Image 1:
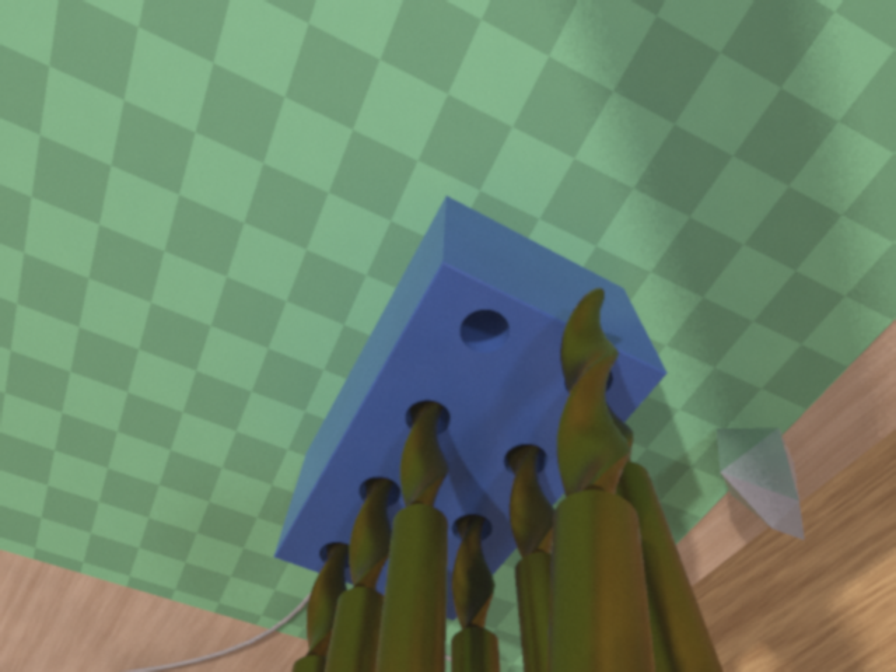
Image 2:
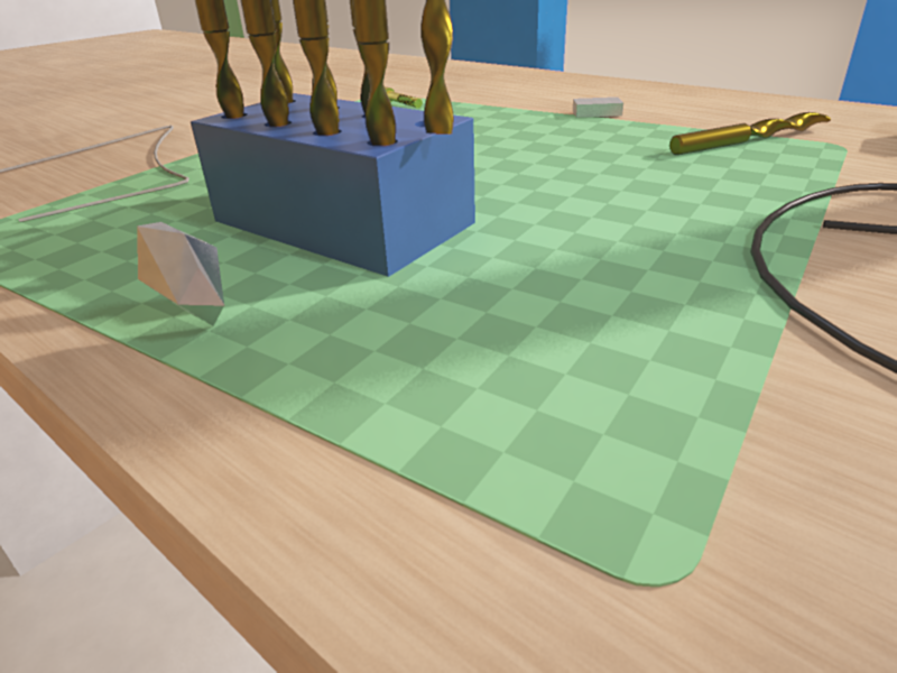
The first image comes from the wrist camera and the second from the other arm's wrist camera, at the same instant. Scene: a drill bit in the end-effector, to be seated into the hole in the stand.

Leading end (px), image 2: (438, 133)
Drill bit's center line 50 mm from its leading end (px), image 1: (592, 439)
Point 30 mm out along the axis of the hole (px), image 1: (489, 401)
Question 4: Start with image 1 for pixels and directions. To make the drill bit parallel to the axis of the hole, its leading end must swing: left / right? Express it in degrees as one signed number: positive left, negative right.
+9
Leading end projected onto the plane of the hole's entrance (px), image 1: (586, 303)
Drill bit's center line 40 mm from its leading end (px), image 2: (436, 23)
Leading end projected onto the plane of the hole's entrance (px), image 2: (439, 139)
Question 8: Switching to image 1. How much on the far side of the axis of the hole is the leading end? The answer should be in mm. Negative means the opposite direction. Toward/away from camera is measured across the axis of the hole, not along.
-1.6
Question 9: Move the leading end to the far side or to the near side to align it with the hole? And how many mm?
Far side, 1.6 mm
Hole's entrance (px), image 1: (484, 331)
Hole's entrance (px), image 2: (428, 123)
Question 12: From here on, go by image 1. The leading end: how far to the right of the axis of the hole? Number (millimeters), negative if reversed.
+25.9
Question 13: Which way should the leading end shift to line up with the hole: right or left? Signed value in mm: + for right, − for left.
-25.9
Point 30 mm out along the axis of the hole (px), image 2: (424, 50)
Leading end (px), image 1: (587, 307)
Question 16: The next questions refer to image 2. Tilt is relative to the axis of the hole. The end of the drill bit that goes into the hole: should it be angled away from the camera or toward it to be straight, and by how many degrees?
Away from the camera, 9°
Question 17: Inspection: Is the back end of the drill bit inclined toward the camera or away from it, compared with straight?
The back end is inclined 9° away from the camera.
